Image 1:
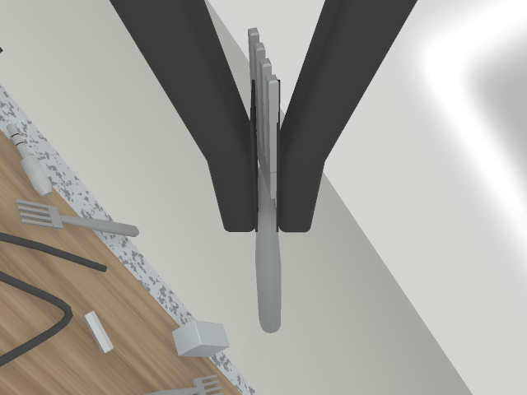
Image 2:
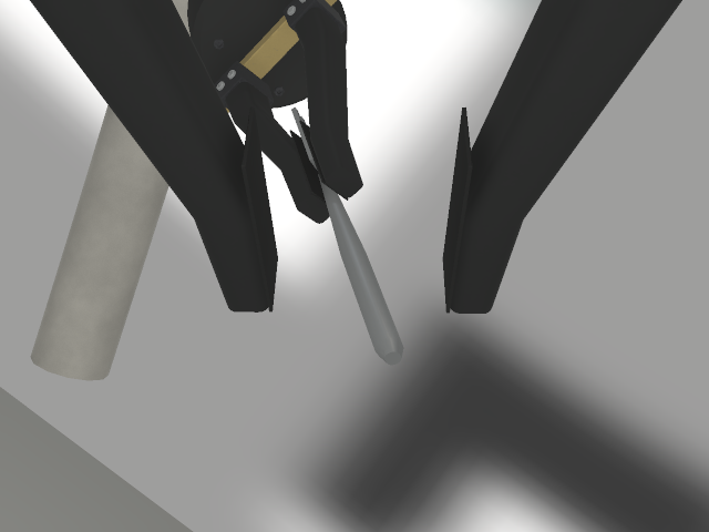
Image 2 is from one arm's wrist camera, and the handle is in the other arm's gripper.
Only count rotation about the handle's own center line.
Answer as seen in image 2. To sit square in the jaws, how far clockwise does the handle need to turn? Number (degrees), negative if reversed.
-15
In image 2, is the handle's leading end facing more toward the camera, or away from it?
Toward
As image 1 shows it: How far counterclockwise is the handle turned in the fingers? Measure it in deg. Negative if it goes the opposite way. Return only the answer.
15
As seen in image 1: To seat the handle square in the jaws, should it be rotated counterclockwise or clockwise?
Clockwise
